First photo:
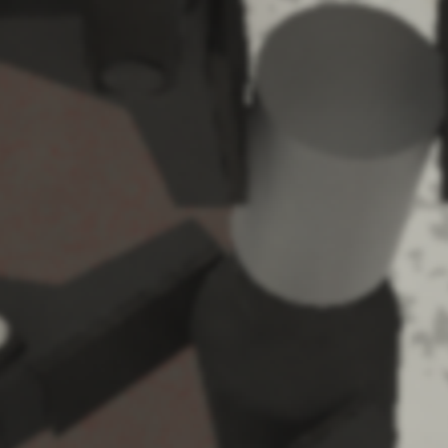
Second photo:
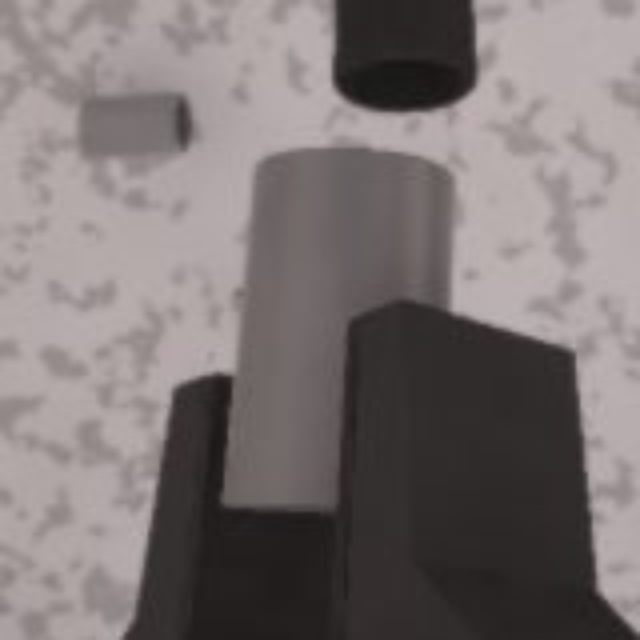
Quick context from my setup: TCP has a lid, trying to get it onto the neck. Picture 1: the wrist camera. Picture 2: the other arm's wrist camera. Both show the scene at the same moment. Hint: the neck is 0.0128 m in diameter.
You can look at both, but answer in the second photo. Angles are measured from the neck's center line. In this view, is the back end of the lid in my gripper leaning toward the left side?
Yes
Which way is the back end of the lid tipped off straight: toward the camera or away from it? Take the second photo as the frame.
The back end is tipped away from the camera.
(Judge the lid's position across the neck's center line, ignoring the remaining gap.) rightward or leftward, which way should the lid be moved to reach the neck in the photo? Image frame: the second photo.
rightward
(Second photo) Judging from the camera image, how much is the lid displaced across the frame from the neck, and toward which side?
4 mm toward the left
